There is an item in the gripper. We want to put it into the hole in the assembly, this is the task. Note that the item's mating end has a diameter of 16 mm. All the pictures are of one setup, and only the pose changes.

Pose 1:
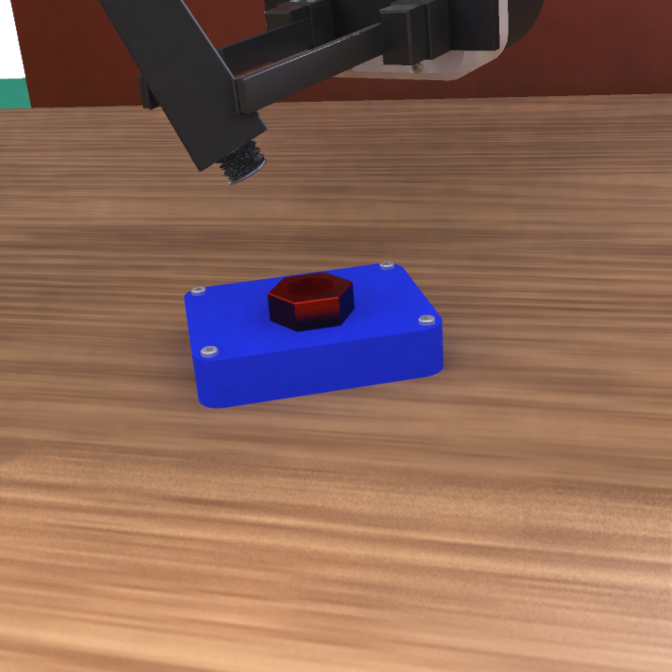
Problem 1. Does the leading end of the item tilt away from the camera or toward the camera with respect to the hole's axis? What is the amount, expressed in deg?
Toward, 3 deg
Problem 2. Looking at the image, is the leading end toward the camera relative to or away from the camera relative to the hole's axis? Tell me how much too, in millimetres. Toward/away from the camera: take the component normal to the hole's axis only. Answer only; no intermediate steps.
Away, 30 mm

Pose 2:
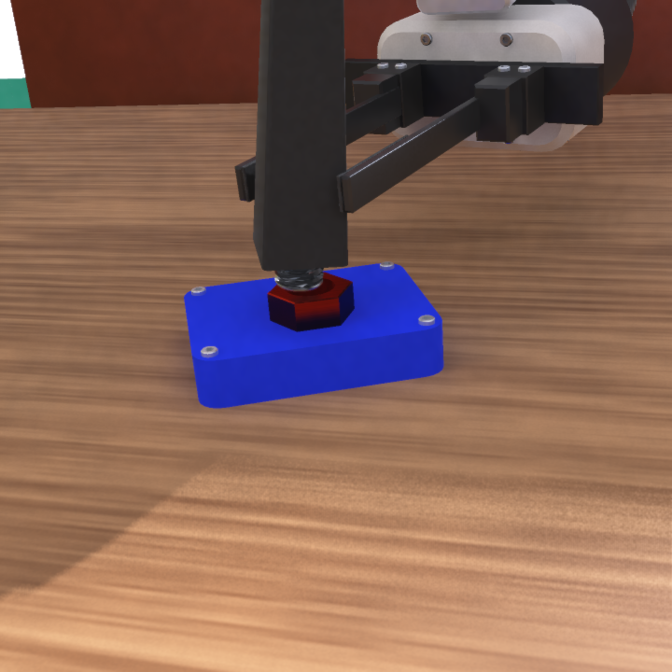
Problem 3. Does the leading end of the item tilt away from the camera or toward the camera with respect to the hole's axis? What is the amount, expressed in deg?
Away, 5 deg
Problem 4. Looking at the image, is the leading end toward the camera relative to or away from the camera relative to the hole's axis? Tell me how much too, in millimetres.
Toward, 5 mm

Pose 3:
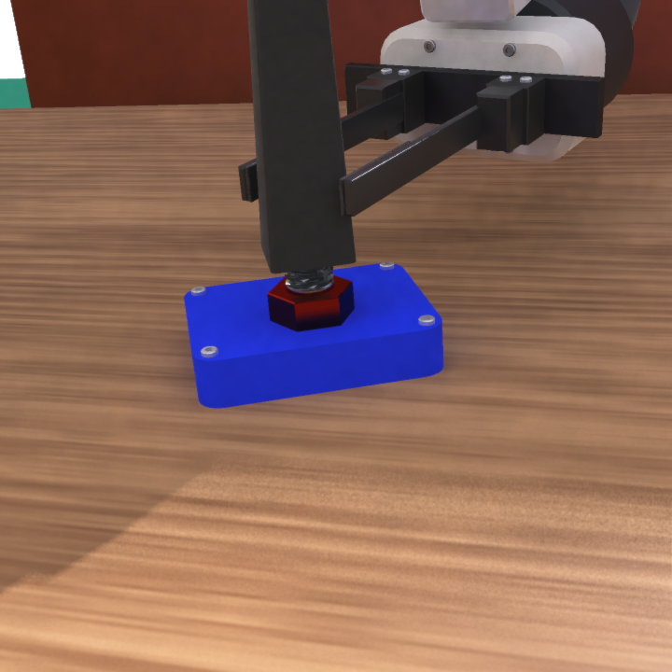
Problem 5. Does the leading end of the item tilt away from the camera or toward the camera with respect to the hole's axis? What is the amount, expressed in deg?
Away, 2 deg
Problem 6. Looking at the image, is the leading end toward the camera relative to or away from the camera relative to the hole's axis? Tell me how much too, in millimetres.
Toward, 5 mm

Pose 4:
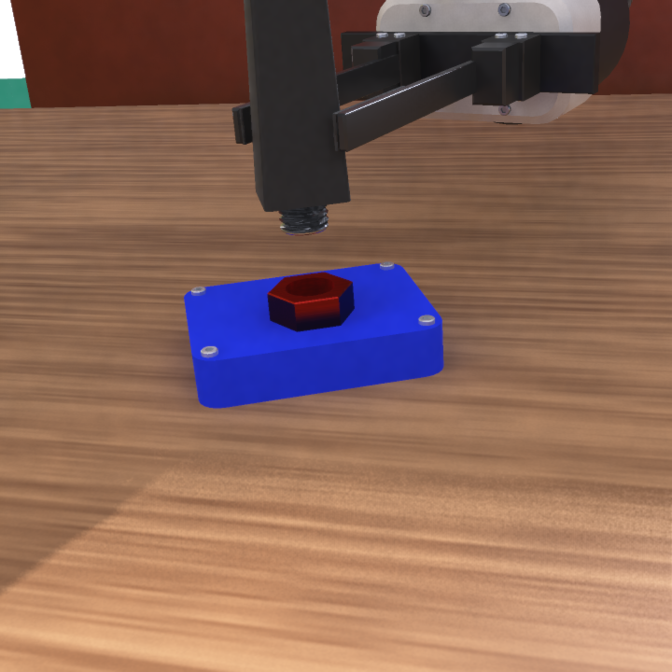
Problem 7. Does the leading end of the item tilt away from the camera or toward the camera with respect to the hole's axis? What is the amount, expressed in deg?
0 deg
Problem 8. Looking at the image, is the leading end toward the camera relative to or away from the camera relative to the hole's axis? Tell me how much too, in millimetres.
0 mm

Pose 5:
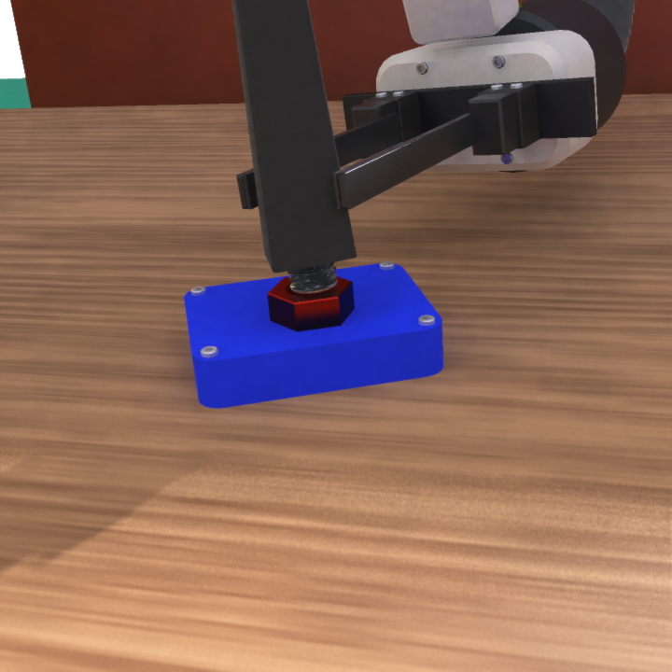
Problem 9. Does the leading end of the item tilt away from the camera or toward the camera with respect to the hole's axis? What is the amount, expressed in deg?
Toward, 4 deg
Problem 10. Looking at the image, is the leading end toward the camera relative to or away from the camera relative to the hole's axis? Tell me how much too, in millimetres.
Toward, 2 mm

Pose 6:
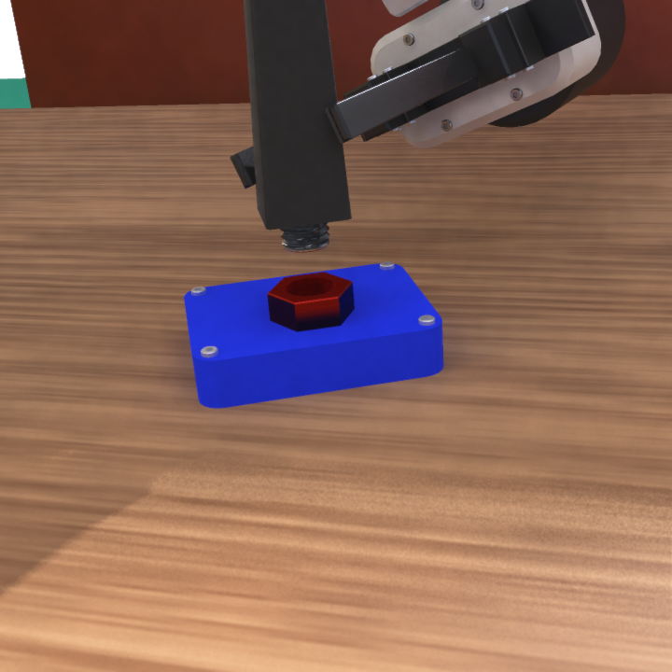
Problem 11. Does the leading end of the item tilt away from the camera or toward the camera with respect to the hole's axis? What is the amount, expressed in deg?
0 deg
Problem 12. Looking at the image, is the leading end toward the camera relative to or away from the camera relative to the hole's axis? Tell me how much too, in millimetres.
0 mm

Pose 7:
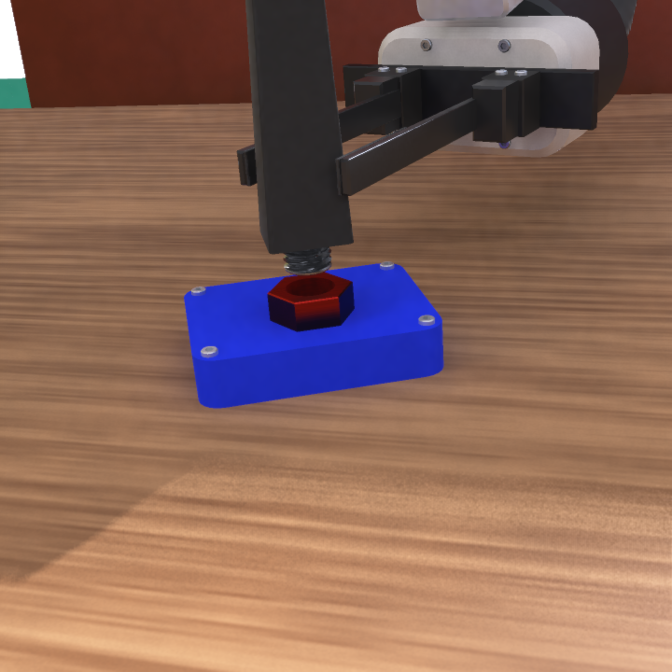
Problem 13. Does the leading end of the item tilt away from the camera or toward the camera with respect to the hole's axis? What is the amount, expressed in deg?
0 deg
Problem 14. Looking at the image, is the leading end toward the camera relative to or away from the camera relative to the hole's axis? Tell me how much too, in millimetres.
0 mm
